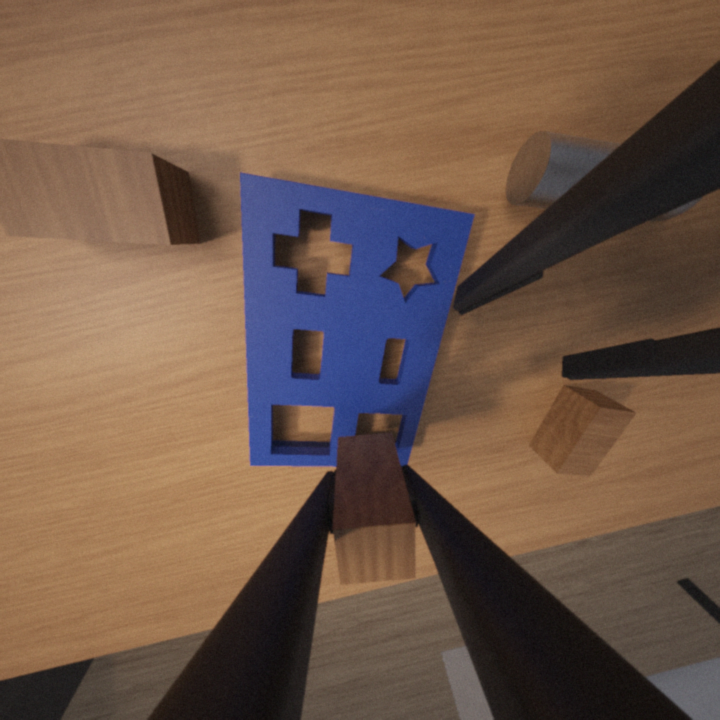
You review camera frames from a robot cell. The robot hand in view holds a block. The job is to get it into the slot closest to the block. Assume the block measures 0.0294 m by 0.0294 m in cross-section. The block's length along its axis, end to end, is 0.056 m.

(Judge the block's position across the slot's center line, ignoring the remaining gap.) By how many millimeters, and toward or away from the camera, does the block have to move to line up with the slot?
2 mm away from the camera.
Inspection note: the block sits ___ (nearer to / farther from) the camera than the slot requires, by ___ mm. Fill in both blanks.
Nearer to, 2 mm
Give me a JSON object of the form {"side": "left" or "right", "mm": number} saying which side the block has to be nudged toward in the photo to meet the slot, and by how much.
{"side": "right", "mm": 10}
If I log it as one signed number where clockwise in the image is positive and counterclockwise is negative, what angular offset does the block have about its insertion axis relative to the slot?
-11°
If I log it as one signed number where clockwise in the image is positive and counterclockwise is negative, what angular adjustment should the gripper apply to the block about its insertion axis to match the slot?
11°
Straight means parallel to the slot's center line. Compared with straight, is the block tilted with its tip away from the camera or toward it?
It's tilted with its tip away from the camera.
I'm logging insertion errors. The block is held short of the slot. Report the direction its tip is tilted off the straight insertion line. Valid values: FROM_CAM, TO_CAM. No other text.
FROM_CAM
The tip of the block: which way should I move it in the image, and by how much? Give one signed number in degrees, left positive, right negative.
4°
